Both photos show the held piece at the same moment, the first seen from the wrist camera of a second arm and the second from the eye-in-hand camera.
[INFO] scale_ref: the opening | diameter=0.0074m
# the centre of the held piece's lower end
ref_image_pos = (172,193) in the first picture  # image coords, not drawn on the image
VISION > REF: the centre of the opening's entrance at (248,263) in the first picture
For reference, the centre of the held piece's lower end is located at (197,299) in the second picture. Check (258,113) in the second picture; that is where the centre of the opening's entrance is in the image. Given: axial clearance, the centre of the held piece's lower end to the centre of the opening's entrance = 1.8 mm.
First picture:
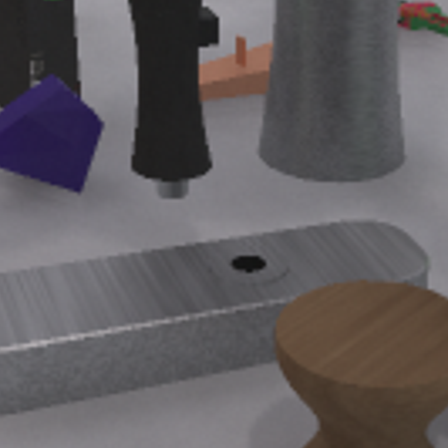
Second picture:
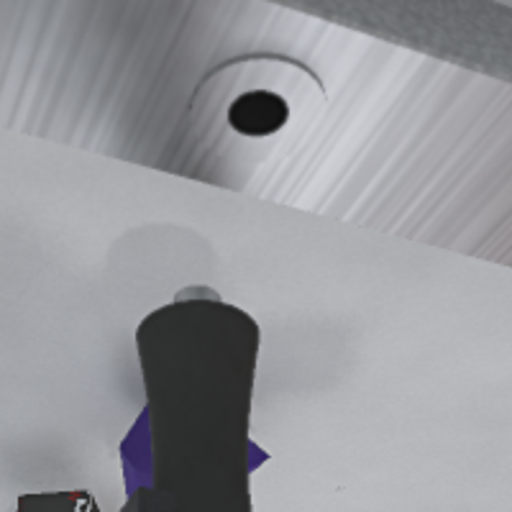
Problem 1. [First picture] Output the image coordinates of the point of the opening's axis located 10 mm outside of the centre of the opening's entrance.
(248,219)
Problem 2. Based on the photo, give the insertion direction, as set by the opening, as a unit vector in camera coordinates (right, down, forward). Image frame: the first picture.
[-0.07, 0.86, 0.51]
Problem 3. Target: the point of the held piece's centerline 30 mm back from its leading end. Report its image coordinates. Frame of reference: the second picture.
(200,483)
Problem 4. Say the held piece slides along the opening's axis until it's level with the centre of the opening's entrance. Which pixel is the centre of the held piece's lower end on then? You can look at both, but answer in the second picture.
(196,289)
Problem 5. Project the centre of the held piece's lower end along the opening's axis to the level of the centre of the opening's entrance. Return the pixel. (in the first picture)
(173,200)
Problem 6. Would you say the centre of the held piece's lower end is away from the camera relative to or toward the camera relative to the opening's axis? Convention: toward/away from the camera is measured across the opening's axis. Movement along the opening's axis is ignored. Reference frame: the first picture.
away
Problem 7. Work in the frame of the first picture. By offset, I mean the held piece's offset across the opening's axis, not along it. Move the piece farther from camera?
No
